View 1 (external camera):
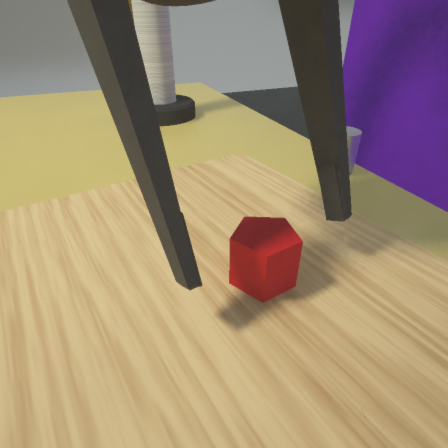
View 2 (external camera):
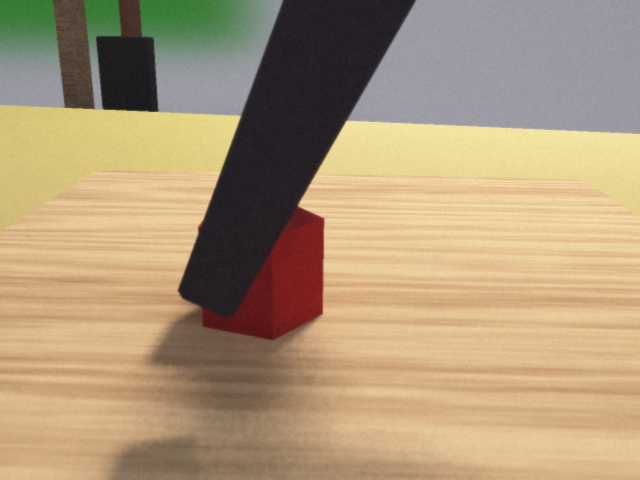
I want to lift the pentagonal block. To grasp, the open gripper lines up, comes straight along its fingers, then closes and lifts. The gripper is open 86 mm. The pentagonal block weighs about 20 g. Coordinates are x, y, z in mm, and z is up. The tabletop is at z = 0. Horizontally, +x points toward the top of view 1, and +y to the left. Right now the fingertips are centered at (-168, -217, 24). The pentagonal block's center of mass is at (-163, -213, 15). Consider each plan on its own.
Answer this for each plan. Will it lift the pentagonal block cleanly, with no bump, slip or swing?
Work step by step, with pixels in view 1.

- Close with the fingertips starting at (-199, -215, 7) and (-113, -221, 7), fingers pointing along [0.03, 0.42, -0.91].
Open fingertips: (274, 323) and (267, 217)
Their height above the table: 7 mm
Way in: clear.
The fingers overlap it by 26 mm from their tips.
Width at the pads: 32 mm
Once gripped, the pads press on it head-on.
Weight: about 20 g
Center of mass: (263, 256)
The pads can hold that.
Answer: Yes

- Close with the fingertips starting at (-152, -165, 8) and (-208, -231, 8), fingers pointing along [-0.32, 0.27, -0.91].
Open fingertips: (173, 252) and (316, 337)
Their height above the table: 8 mm
Way in: clear.
The fingers overlap it by 26 mm from their tips.
Width at the pads: 26 mm
Once gripped, the pads press on it about 20° from head-on.
Weight: about 20 g
Center of mass: (263, 256)
The pads can hold that.
Answer: Yes

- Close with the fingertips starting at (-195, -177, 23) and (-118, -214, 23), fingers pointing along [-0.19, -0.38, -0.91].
Open fingertips: (184, 289) and (259, 199)
Their height above the table: 23 mm
Way in: clear.
The fingers overlap it by 4 mm from their tips.
They only catch its edge, so the first finger pushes it aside.
Answer: No

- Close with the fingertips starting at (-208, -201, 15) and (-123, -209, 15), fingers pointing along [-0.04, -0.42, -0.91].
Open fingertips: (243, 326) and (251, 213)
Their height above the table: 15 mm
Way in: clear.
The fingers overlap it by 16 mm from their tips.
Width at the pads: 29 mm
Once gripped, the pads press on it about 20° from head-on.
Weight: about 20 g
Center of mass: (263, 256)
The pads can hold that.
Answer: Yes

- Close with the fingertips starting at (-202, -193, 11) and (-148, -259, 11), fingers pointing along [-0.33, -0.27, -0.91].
Open fingertips: (224, 322) and (343, 243)
Their height above the table: 11 mm
Way in: clear.
The fingers overlap it by 23 mm from their tips.
Width at the pads: 28 mm
Once gripped, the pads press on it about 20° from head-on.
Weight: about 20 g
Center of mass: (263, 256)
The pads can hold that.
Answer: Yes

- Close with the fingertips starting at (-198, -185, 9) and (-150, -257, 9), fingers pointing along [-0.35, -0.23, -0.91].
Open fingertips: (206, 316) and (339, 248)
Their height above the table: 9 mm
Way in: clear.
The fingers overlap it by 25 mm from their tips.
Width at the pads: 32 mm
Once gripped, the pads press on it about 20° from head-on.
Weight: about 20 g
Center of mass: (263, 256)
The pads can hold that.
Answer: Yes

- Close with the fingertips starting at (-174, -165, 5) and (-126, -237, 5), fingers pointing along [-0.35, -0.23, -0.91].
Open fingertips: (168, 284) and (294, 230)
Their height above the table: 5 mm
Way in: clear.
The fingers overlap it by 13 mm from their tips.
They meet a corner or a slope.
That's too steep for friction to hold.
Answer: No
